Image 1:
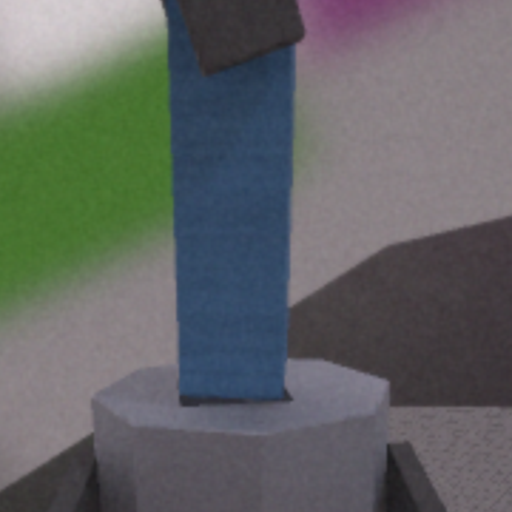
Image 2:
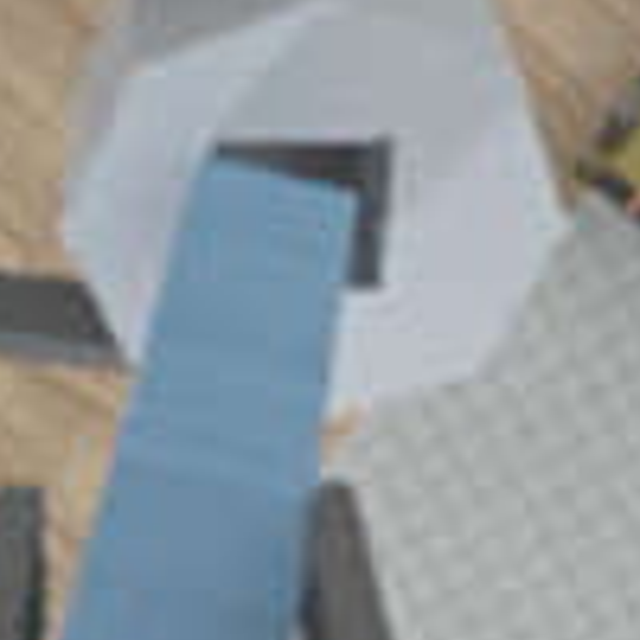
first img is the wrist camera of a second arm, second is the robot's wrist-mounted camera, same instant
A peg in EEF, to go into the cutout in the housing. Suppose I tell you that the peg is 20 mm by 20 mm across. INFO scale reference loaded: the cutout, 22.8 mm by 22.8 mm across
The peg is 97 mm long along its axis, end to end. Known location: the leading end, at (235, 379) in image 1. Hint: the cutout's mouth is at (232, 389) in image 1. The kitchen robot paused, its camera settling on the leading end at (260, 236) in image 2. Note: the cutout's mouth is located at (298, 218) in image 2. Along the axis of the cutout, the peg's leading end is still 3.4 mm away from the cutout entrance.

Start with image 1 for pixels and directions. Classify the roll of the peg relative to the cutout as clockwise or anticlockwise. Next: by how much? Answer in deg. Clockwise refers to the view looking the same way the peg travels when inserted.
clockwise, 12 deg

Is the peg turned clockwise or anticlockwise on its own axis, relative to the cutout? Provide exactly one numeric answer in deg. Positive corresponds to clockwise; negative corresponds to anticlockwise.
+12

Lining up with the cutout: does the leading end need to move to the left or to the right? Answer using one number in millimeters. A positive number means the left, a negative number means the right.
+1

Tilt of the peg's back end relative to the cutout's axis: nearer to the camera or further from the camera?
nearer

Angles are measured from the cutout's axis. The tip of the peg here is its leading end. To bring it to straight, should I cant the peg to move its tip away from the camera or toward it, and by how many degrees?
Tip toward the camera, 9°

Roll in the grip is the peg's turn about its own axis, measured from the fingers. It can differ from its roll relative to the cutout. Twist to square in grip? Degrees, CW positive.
-12°

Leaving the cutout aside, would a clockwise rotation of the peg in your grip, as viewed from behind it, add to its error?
Yes

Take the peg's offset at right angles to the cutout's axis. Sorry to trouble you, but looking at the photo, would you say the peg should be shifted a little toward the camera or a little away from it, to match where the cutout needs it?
away

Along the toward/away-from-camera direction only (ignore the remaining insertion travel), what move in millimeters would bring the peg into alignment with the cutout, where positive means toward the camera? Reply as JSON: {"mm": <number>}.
{"mm": -5}

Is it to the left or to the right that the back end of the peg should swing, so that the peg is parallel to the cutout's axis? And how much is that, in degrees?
left, 1 deg

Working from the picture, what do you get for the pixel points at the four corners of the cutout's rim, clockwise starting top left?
(177, 379), (277, 375), (294, 401), (180, 406)

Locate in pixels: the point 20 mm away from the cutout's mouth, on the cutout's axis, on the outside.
(230, 296)

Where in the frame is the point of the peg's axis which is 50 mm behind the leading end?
(235, 122)

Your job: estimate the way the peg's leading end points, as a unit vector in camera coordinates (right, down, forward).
[0.02, 0.91, 0.42]

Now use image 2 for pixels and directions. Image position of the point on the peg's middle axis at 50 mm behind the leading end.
(203, 495)

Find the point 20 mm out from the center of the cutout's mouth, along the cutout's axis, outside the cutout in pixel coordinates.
(309, 308)

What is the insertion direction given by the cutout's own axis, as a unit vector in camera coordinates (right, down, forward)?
[0.04, -0.61, 0.79]

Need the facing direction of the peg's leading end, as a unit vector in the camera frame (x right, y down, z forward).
[0.21, -0.61, 0.77]

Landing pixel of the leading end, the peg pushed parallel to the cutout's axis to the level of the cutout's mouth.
(259, 221)

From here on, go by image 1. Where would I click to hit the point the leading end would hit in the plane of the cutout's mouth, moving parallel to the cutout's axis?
(236, 395)
